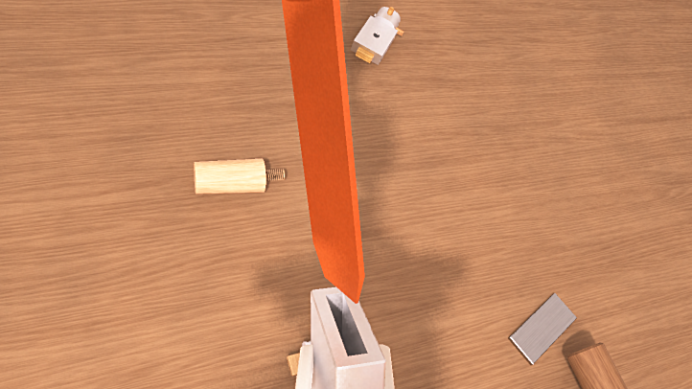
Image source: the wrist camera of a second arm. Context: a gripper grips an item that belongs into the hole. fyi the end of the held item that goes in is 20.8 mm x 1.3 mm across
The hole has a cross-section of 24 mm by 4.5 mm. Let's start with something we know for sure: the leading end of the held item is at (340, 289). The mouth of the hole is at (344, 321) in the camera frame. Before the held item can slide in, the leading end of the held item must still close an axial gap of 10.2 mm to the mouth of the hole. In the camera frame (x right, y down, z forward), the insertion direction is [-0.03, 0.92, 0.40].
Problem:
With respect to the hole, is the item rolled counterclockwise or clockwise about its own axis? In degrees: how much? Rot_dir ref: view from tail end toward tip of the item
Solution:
Counterclockwise, 17 degrees

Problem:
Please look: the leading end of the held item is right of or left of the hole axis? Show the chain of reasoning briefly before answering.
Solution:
Tip at (340, 289), hole at (344, 321)
Gap along the axis ≈ 10.2 mm
Pushed straight in, it lands at (340, 327)
Its miss has a component of 4.8 px left
Scale that way ≈ 4.31 px/mm
Offset = 4.8 / 4.31 = 1.1 mm
Answer: Left

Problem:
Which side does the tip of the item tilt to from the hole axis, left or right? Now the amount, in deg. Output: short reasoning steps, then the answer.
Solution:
Tip at (340, 289)
50 mm back along its center line: (315, 61)
If it were straight, that would be at (344, 61)
The difference has a component of 29.3 px left
At about 5.35 px/mm, that's 29.3 / 5.35 = 5.5 mm
Its tail end leans asin(5.5 / 50) = 6° that way, so its tip points right
Answer: Right, 6 degrees

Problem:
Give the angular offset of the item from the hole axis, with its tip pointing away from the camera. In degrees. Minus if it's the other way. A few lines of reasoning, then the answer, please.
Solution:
If it were straight, the item would be seen about 57° from end-on
It's seen about 58° from end-on
Its tail end leans 58 - 57 = 1° farther from the camera, so its tip points closer to the camera
Answer: -1

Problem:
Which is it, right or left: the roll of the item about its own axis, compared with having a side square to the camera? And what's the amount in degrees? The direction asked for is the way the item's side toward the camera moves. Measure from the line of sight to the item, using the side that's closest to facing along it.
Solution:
Right, 26 degrees

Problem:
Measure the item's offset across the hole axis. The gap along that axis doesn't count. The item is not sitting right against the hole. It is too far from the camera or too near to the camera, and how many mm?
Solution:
Too near to the camera, by 2.1 mm.

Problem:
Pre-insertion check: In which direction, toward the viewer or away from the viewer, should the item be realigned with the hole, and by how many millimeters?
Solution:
Away from the viewer, 2.1 mm

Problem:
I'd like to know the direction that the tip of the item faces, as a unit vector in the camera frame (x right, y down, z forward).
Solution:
[0.08, 0.92, 0.38]
